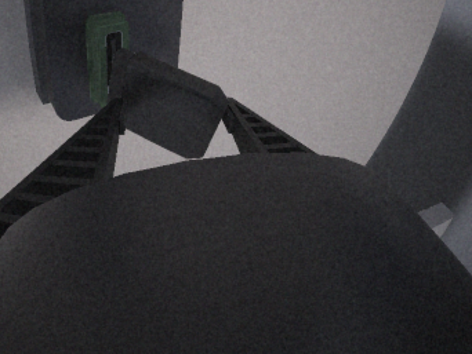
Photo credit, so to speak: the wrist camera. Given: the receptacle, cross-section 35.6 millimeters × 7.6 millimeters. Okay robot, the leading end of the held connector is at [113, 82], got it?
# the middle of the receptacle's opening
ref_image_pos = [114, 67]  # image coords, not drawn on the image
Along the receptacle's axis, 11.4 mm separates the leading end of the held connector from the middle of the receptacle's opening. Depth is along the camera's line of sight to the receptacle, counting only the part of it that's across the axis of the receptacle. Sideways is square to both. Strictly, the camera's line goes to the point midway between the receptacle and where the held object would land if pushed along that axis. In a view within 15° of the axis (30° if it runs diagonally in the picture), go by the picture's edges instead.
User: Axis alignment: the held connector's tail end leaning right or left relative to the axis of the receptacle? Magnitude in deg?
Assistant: Right, 19°

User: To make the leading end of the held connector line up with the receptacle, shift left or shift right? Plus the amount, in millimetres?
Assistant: Right, 5.4 mm

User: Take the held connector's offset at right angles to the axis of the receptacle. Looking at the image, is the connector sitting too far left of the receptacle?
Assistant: Yes

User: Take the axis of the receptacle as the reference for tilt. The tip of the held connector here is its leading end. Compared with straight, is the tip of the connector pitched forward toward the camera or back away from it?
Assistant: The tip is pitched forward toward the camera.

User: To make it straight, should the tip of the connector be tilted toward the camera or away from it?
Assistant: The tip should be tilted 29° away from the camera.

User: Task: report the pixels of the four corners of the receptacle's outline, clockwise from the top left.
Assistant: [106, 34], [121, 31], [122, 96], [108, 100]

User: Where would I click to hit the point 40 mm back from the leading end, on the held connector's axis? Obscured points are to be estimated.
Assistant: [196, 122]

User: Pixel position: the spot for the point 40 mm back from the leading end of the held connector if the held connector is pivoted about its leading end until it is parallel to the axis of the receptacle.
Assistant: [162, 135]

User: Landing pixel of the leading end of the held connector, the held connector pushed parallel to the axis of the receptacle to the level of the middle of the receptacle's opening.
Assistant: [102, 71]
